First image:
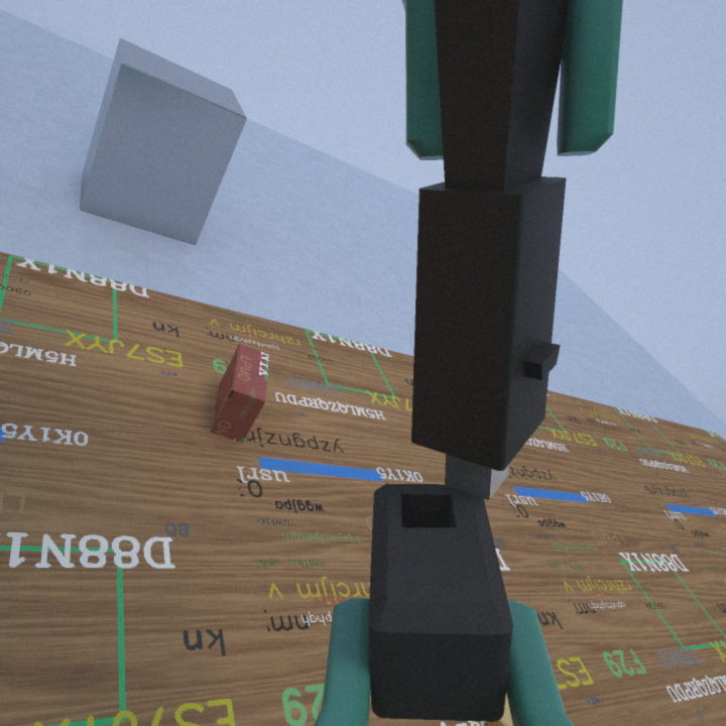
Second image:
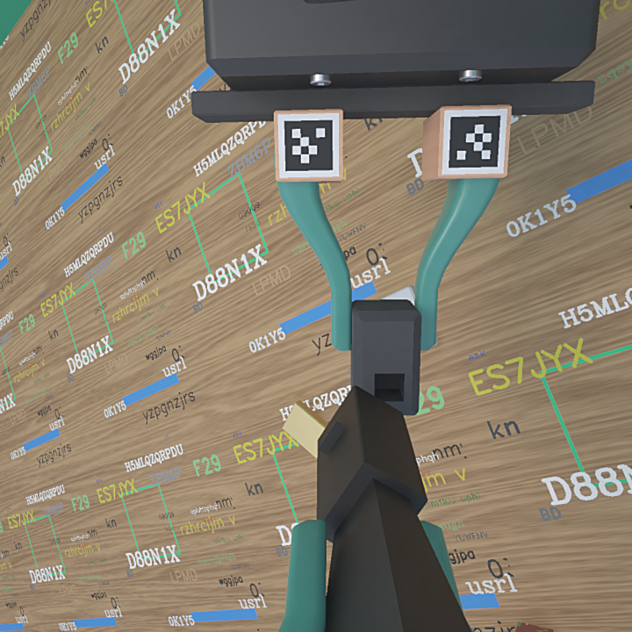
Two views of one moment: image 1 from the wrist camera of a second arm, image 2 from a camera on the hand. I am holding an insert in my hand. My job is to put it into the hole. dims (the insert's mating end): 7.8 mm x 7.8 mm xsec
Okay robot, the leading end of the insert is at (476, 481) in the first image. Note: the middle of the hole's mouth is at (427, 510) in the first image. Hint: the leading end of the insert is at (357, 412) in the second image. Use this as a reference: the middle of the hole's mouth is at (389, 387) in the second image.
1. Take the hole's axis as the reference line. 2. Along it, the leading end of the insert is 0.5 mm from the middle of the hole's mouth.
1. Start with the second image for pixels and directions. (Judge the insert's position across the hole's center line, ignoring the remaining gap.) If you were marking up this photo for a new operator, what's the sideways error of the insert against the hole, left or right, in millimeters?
Left, 9.8 mm
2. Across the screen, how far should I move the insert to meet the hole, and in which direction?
9.8 mm to the right
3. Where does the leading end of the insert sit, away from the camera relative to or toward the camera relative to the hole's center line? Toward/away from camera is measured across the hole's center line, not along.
Away
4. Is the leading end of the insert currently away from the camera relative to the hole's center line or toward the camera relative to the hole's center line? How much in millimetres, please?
Away, 5.2 mm
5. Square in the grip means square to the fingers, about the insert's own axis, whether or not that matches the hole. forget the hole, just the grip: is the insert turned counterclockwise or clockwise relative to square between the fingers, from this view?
clockwise
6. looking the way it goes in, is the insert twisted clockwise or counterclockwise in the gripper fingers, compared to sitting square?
clockwise
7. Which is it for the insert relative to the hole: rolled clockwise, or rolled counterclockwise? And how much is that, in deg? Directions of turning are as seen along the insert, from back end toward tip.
Clockwise, 32°
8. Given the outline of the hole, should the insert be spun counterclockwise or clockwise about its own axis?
Counterclockwise
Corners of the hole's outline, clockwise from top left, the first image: (400, 494), (451, 494), (456, 528), (401, 527)
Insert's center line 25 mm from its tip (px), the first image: (485, 341)
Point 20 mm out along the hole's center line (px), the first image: (429, 396)
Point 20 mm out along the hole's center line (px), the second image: (398, 417)
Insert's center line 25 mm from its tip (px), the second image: (363, 456)
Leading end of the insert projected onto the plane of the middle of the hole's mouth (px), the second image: (357, 411)
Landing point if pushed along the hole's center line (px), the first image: (476, 483)
